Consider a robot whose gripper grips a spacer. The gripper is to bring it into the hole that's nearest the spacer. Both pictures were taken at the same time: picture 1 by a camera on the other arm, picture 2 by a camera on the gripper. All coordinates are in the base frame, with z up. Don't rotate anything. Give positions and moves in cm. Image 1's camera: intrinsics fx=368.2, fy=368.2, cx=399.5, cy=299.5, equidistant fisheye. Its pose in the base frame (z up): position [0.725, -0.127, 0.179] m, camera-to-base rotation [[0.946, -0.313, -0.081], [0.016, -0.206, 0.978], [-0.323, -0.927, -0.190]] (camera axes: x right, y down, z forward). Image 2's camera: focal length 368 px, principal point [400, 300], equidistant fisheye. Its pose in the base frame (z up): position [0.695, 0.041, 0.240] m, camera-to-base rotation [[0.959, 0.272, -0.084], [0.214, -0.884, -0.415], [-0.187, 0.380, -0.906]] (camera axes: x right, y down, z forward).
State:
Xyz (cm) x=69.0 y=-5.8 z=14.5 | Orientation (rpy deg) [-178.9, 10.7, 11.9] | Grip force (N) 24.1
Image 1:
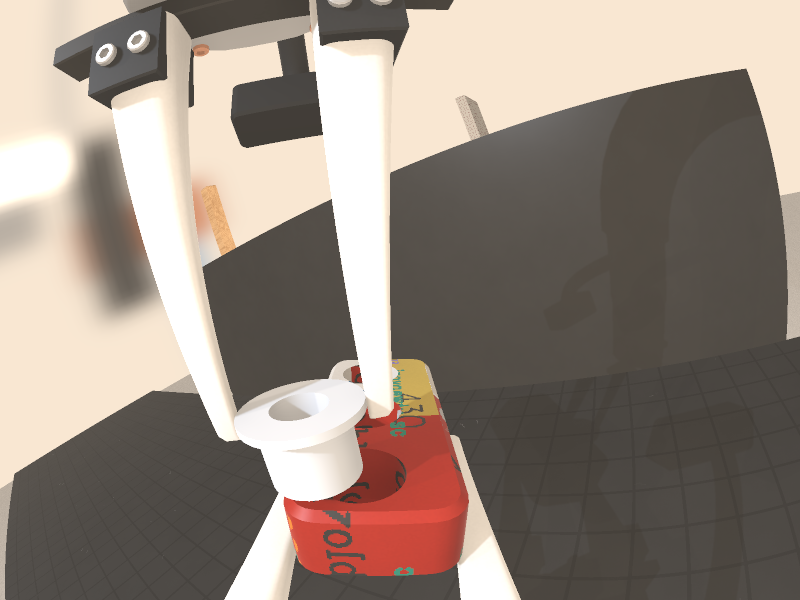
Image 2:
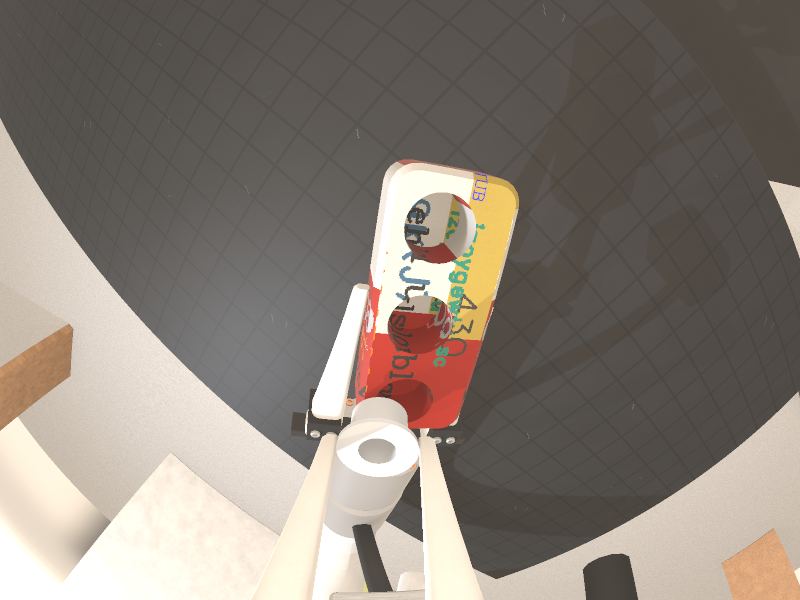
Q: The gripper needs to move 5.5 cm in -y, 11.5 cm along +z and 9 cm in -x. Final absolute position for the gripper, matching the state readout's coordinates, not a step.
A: x=60.0 y=-11.3 z=26.0
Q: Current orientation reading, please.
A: [-178.9, 10.7, 11.9]
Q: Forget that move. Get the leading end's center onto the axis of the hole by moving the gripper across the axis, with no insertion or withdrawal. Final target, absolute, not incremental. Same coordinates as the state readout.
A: x=69.9 y=-5.2 z=14.2
